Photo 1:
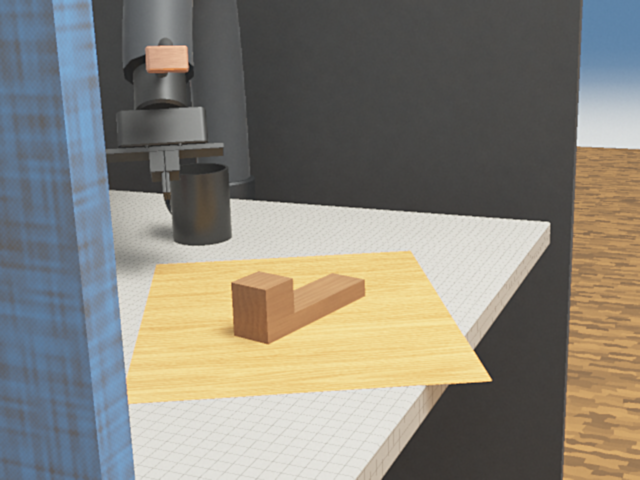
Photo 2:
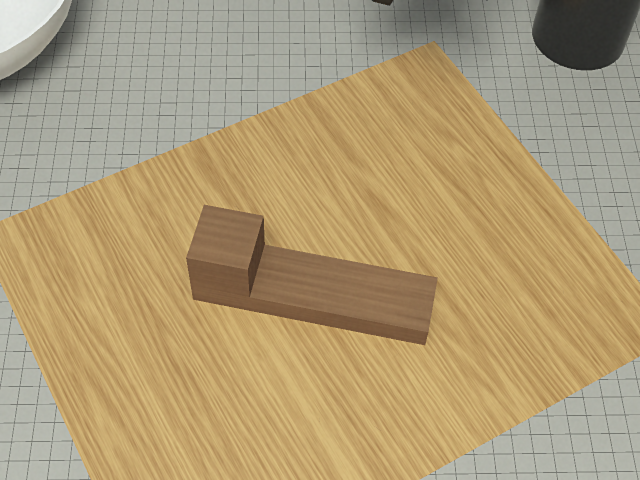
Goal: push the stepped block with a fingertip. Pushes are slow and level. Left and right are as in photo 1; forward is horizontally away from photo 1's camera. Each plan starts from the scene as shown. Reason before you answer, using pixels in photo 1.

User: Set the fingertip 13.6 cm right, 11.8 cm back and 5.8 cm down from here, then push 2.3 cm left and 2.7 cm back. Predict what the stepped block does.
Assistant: Center of mass: (290, 303)
Path: (298, 281) to (272, 291)
Looking along the push, its line passes 0.3 cm left of the center of mass.
That leaves almost no lever to turn it.
Answer: It slides along with almost no turn.

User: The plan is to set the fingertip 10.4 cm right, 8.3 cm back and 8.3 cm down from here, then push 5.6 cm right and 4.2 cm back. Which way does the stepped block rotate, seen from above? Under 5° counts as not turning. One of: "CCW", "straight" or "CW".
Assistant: Center of mass: (290, 303)
Path: (267, 296) to (326, 309)
Looking along the push, its line passes 1.7 cm left of the center of mass.
Pushing on the left turns it clockwise.
Answer: CW

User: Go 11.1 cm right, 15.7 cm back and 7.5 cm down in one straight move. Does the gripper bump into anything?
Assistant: Path of the gripper's tip: (166, 196) to (270, 313)
Height above the table: 9.5 cm to 2.0 cm
After 16.7 cm, a finger hits the stepped block at (253, 285).
Answer: Yes

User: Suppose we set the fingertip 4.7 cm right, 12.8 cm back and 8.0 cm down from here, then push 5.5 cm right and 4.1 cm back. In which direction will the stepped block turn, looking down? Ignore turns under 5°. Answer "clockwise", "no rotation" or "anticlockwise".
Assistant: Center of mass: (290, 303)
Path: (202, 310) to (259, 324)
Looking along the push, its line passes 5.3 cm right of the center of mass.
Pushing on the right turns it counterclockwise.
Answer: anticlockwise

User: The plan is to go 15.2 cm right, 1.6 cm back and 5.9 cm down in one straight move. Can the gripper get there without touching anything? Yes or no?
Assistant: Path of the gripper's tip: (166, 196) to (316, 250)
Height above the table: 9.5 cm to 3.6 cm
Nothing is in the way.
Answer: Yes

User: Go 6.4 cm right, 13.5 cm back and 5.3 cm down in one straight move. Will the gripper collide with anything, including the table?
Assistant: Path of the gripper's tip: (166, 196) to (218, 285)
Height above the table: 9.5 cm to 4.1 cm
Nothing is in the way.
Answer: No.

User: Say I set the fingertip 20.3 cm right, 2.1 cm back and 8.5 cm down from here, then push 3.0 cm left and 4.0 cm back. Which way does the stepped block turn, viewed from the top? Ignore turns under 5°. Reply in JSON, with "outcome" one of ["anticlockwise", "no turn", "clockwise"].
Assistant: Center of mass: (290, 303)
Path: (366, 275) to (339, 288)
The line of the push goes through the center of mass.
That leaves almost no lever to turn it.
Answer: {"outcome": "no turn"}

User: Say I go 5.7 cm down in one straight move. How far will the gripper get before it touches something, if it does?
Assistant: Path of the gripper's tip: (166, 196) to (170, 249)
Height above the table: 9.5 cm to 3.8 cm
Nothing is in the way.
Answer: All the way
